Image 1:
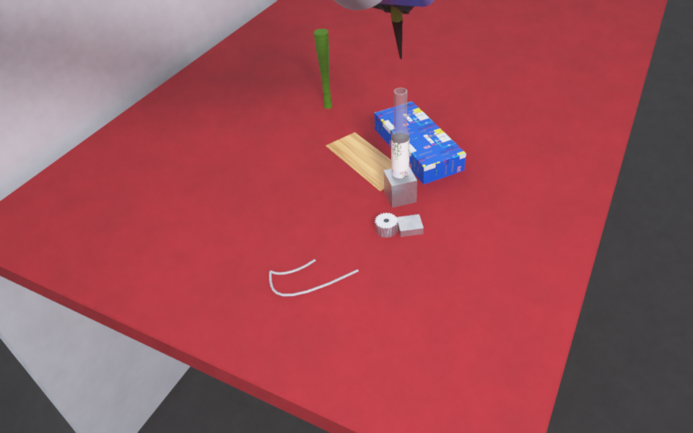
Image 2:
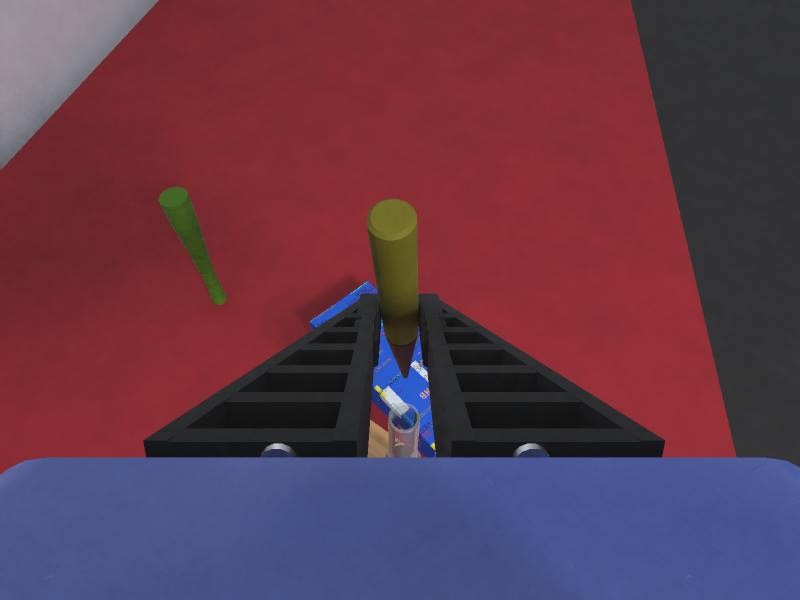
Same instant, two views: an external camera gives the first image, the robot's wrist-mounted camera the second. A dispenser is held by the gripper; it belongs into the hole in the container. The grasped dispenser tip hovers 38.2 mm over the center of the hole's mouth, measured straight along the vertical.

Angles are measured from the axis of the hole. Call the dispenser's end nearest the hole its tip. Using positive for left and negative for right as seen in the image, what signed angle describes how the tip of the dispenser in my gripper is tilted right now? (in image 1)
-5°

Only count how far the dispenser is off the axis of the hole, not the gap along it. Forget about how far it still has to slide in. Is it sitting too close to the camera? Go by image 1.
No

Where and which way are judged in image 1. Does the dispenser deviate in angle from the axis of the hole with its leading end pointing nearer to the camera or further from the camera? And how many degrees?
9° further

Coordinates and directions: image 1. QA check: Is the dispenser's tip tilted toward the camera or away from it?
The tip is tilted 9° away from the camera.

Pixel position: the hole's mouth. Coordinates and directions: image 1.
x=400, y=90

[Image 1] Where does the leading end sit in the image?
x=400, y=58

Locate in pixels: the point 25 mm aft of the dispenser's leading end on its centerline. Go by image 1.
x=398, y=37

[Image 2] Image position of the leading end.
x=405, y=375

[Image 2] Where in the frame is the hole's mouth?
x=404, y=417

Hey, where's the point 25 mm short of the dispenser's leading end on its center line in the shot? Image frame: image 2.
x=403, y=353

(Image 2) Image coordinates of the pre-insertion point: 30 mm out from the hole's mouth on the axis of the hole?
x=405, y=387

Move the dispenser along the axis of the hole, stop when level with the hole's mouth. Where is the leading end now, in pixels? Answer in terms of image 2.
x=404, y=415

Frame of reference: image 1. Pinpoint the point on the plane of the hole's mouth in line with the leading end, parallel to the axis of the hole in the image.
x=400, y=90
